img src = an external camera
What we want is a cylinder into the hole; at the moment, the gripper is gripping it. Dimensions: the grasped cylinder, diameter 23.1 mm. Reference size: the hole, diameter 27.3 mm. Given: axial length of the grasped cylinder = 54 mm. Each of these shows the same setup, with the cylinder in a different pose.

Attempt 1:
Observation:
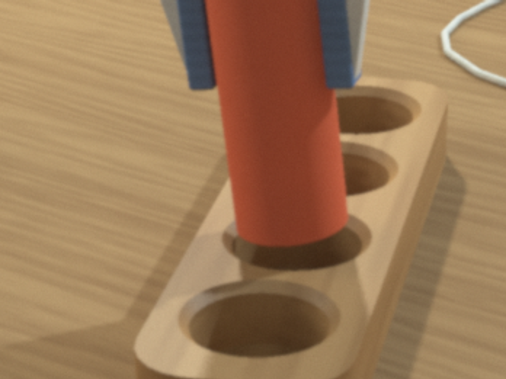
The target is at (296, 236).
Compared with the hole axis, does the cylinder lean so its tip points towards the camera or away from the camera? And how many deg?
2° towards
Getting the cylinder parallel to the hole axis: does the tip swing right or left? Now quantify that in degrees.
6° left
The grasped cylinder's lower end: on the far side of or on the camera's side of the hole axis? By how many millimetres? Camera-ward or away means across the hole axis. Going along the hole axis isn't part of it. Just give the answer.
3 mm to the camera's side

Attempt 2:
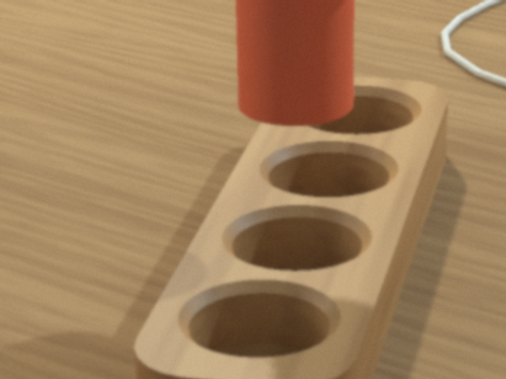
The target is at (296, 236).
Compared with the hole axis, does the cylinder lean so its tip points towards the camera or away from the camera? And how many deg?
0°
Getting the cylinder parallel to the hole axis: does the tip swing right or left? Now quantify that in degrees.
0°
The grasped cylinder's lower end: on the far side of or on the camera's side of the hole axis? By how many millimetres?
0 mm

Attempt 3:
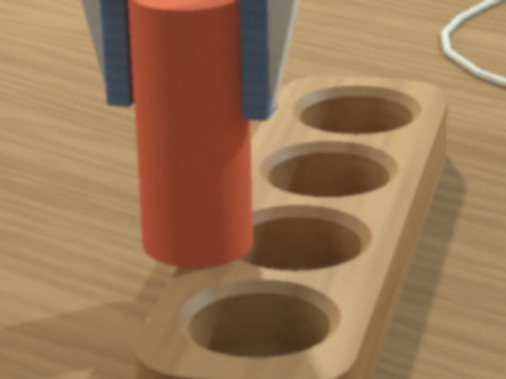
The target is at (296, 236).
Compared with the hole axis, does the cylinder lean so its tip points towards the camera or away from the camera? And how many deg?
0°
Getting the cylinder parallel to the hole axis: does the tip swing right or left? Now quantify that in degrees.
0°
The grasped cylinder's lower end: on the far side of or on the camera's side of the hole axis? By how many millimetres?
2 mm to the camera's side

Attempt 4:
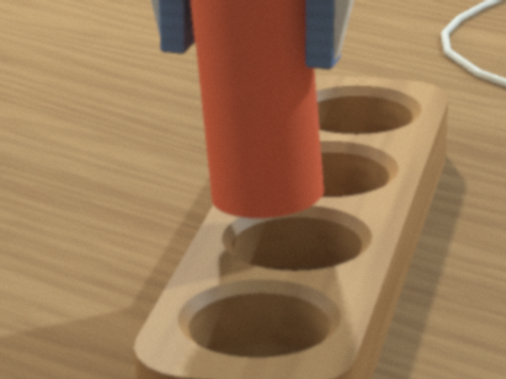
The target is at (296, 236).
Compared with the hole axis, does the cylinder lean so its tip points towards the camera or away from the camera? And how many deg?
1° towards
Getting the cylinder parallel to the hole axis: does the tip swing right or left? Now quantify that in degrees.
4° left
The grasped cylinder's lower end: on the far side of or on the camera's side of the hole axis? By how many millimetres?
0 mm

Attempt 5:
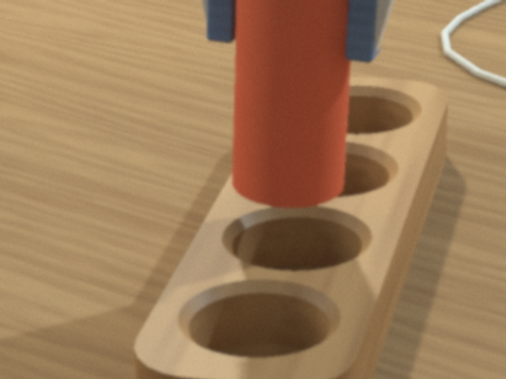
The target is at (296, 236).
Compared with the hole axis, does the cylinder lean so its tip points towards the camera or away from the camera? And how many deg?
1° away
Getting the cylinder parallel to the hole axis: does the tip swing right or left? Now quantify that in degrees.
3° right
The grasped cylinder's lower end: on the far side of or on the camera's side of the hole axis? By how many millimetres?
3 mm to the far side

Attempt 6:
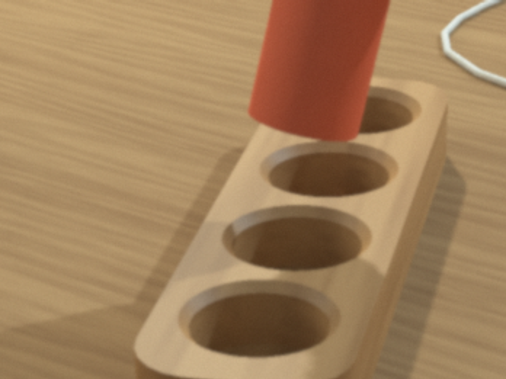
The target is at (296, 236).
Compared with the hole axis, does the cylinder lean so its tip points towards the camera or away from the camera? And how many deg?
9° towards
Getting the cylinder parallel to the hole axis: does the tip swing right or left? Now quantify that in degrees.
13° right
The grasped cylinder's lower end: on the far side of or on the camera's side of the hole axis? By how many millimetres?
7 mm to the far side

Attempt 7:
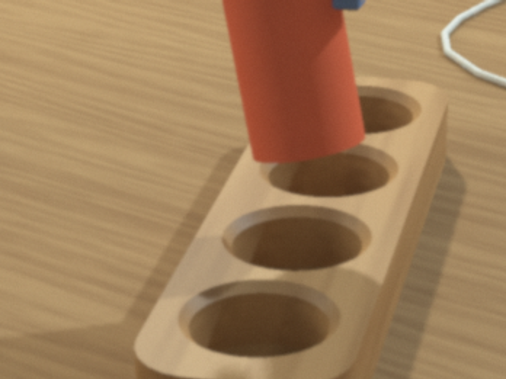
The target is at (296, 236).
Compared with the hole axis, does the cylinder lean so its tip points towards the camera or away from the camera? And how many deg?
12° towards
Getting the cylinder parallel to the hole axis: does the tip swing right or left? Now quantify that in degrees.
10° left
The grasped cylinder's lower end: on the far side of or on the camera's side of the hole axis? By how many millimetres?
1 mm to the camera's side

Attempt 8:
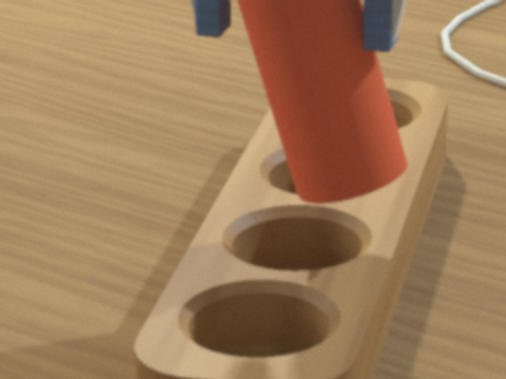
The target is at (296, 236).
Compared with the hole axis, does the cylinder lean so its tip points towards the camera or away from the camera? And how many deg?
5° towards
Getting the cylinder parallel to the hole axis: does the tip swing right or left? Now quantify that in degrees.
16° left
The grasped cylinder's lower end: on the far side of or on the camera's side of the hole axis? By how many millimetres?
3 mm to the camera's side
